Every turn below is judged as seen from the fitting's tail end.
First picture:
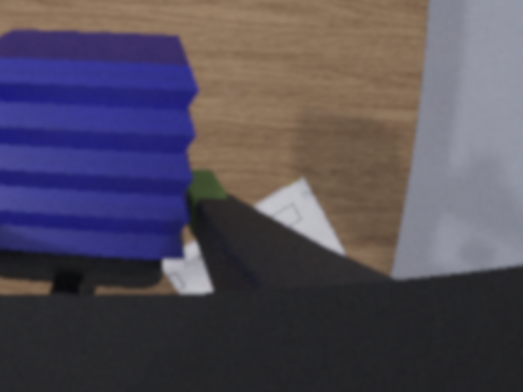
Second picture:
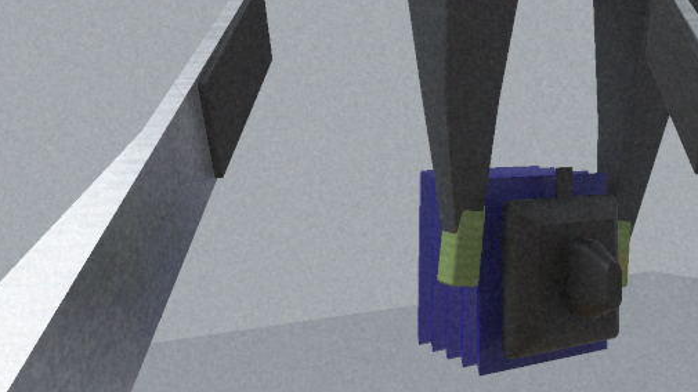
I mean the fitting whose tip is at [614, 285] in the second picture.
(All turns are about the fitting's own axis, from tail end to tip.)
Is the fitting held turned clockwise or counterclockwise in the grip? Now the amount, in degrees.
clockwise, 7°
